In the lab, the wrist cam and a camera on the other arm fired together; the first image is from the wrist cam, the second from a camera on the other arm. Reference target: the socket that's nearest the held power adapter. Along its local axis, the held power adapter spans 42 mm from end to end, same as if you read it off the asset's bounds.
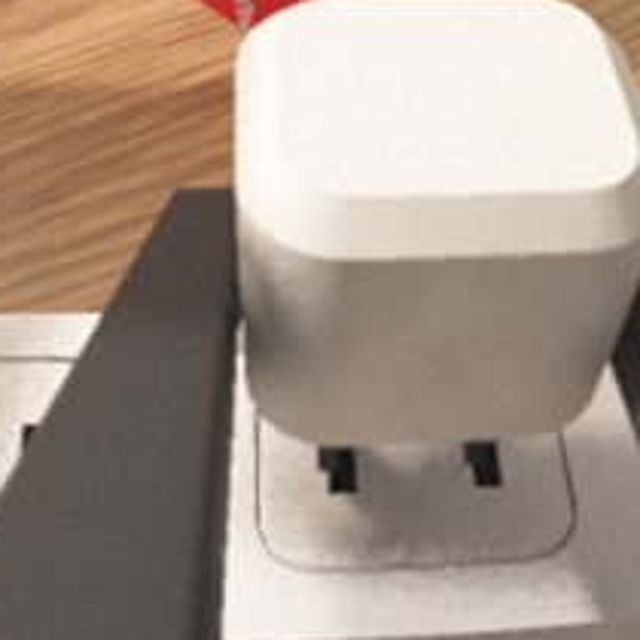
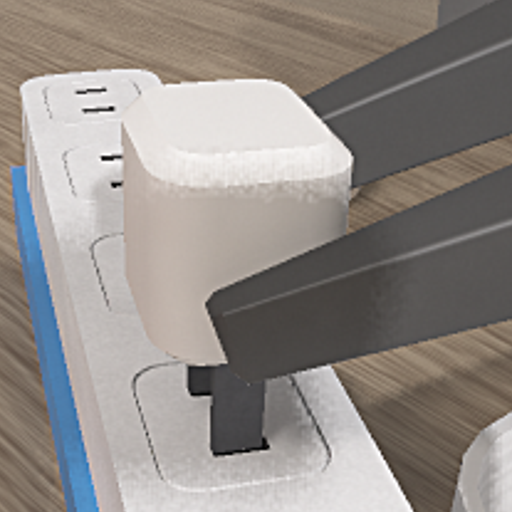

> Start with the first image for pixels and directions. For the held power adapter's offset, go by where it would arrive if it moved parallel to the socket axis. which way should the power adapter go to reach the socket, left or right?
right
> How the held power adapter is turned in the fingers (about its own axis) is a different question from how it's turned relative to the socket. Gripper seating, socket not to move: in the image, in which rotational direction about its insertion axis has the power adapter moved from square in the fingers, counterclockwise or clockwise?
Counterclockwise
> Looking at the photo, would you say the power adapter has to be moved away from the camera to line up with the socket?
No
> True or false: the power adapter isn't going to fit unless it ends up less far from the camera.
True
